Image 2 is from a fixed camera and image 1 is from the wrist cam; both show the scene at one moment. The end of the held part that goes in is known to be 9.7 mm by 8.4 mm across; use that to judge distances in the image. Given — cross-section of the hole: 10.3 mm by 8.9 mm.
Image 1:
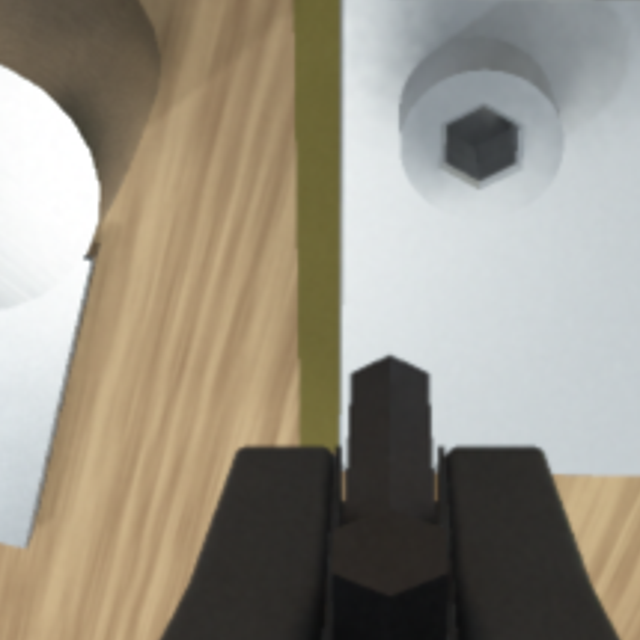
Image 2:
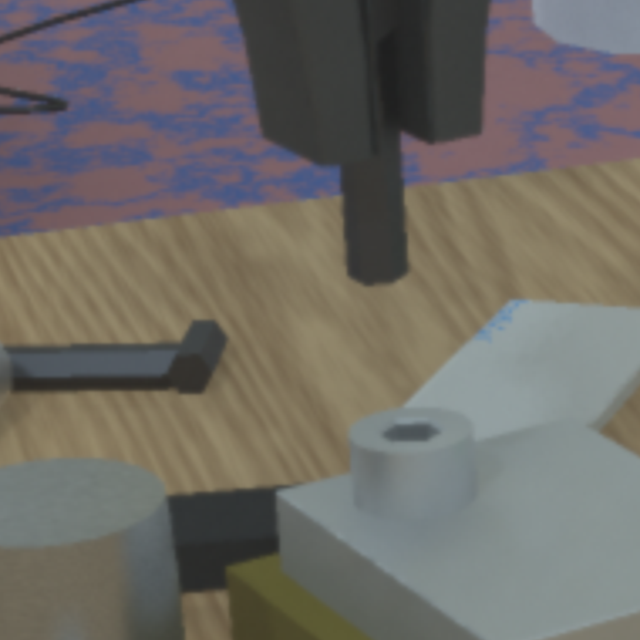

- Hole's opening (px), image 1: (482, 147)
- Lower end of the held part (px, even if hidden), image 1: (389, 388)
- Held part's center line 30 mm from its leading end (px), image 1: (389, 581)
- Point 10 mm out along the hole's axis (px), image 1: (487, 181)
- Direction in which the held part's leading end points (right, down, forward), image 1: [0.00, -0.46, 0.89]
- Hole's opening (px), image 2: (410, 429)
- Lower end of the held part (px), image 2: (378, 277)
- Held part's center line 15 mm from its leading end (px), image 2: (372, 185)
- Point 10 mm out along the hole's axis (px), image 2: (407, 372)
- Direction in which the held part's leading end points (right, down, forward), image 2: [0.05, 0.94, 0.33]
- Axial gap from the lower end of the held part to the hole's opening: 32 mm
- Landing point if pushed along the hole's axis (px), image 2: (390, 471)
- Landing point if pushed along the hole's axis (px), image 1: (389, 246)
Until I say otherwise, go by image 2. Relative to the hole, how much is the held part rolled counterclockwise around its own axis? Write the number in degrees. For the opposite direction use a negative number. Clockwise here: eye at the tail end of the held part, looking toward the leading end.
1.1
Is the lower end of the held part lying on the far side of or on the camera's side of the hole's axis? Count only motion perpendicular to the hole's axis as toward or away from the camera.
Camera's side
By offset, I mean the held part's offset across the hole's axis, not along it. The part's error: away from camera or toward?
Toward the camera.
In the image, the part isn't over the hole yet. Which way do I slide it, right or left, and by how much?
Right, 4 mm
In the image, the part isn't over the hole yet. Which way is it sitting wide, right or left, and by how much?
Left, 4 mm
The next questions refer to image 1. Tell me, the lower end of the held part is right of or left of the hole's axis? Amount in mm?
Left, 12 mm
